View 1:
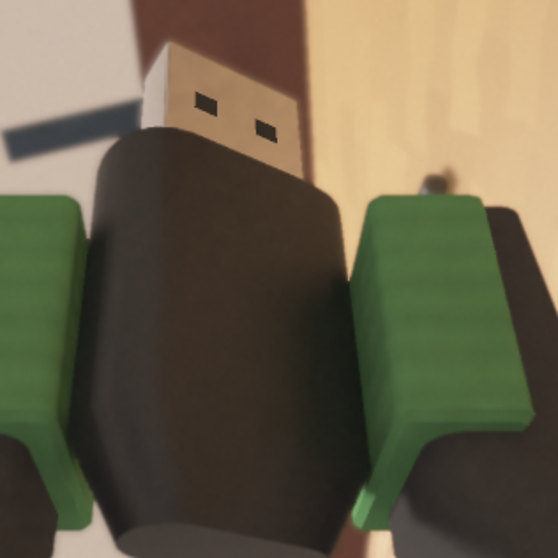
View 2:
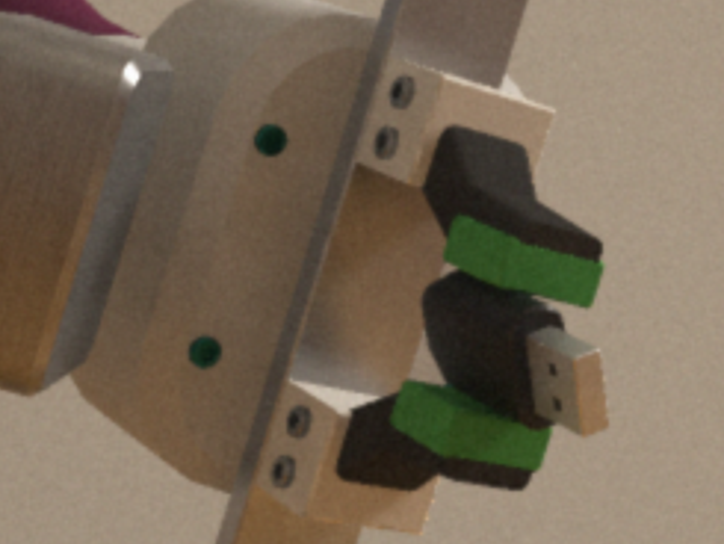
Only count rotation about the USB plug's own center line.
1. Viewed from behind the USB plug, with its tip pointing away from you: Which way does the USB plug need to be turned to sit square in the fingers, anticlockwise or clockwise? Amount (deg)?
anticlockwise, 29 deg
